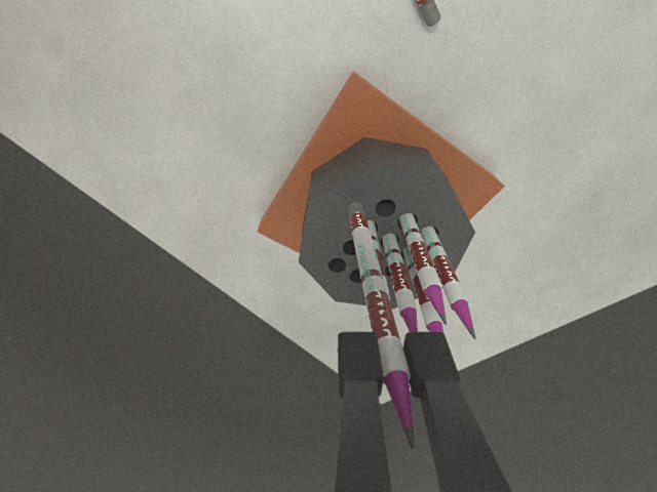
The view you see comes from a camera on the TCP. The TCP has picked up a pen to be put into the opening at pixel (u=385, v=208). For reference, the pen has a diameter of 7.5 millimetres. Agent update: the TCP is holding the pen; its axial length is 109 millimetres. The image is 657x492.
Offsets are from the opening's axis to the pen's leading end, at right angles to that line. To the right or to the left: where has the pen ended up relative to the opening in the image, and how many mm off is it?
To the left, 14.5 mm
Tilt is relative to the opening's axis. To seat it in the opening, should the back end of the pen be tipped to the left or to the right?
left
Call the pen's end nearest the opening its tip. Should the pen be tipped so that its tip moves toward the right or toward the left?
Its tip should move toward the right.
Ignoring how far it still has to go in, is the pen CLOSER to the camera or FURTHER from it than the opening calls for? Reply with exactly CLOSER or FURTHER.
CLOSER
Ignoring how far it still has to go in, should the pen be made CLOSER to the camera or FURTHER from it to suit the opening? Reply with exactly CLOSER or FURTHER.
FURTHER
